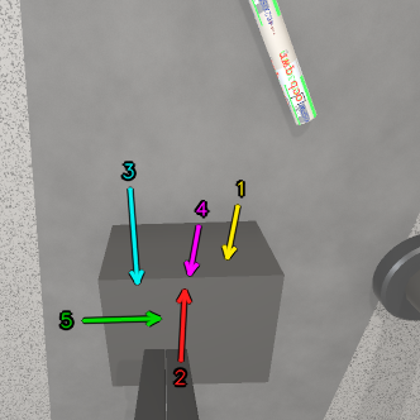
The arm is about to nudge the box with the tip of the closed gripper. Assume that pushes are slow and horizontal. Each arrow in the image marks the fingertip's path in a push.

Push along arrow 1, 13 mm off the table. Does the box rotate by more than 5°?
Yes.
